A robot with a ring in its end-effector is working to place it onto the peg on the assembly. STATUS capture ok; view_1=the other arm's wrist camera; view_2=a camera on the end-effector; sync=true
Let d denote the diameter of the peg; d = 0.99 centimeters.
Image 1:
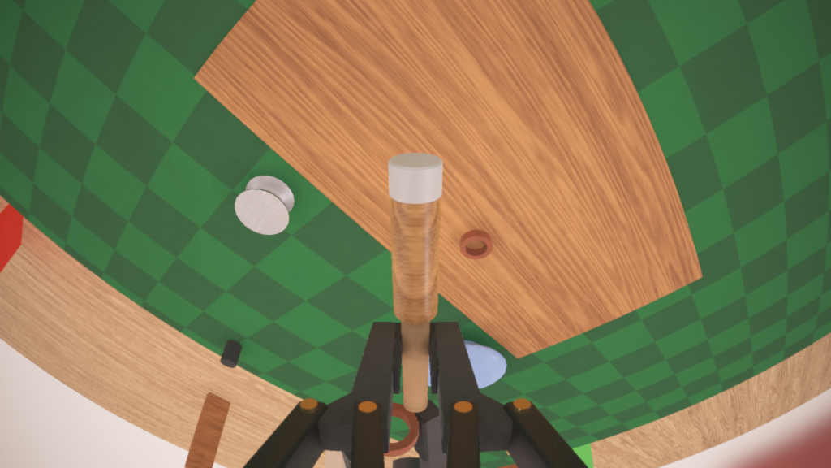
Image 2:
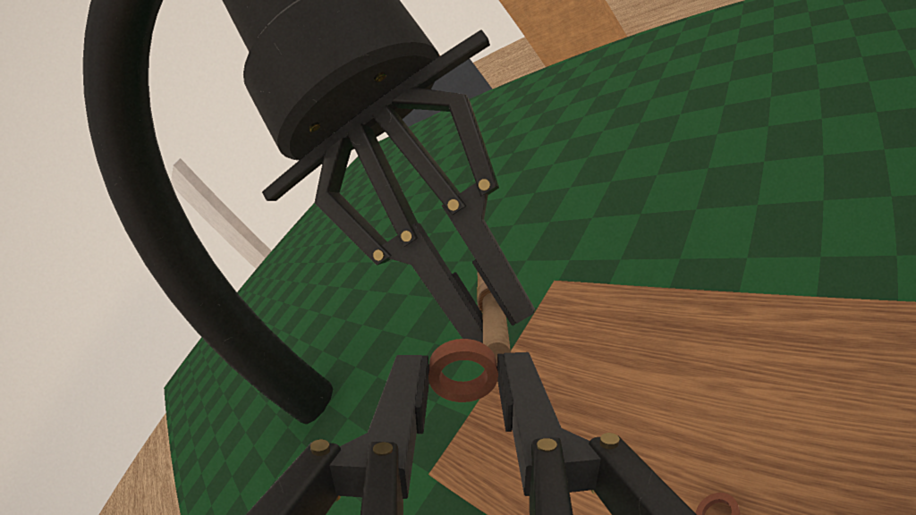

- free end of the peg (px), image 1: (415, 403)
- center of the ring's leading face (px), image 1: (391, 425)
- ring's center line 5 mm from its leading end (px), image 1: (391, 430)
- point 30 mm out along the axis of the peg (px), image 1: (415, 442)
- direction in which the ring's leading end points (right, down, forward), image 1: [0.05, -0.78, -0.62]
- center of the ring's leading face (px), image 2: (462, 364)
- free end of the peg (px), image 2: (497, 354)
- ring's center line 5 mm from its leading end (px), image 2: (463, 374)
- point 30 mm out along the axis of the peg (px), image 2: (500, 402)
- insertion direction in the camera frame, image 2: [0.04, -0.29, 0.96]
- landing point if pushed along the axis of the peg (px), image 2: (463, 354)
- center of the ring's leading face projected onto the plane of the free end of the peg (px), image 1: (390, 415)
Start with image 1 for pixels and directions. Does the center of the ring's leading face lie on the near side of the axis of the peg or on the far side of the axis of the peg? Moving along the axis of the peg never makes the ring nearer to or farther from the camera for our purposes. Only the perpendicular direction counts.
near side
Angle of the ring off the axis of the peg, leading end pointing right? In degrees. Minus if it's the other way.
2.3
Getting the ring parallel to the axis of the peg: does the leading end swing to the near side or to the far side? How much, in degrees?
far side, 10.9°
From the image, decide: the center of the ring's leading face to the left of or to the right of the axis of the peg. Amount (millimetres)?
left, 10.4 mm
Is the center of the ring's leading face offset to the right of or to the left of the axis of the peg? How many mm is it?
left, 10.4 mm
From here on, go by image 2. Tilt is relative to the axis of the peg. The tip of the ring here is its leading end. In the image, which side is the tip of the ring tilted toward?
Left
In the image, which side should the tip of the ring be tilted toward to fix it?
Right
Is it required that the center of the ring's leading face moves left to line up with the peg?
no
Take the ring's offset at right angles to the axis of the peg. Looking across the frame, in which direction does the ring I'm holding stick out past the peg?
To the left.
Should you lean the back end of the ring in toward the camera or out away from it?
toward
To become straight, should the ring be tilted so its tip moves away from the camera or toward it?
It should be tilted so its tip moves away from the camera.
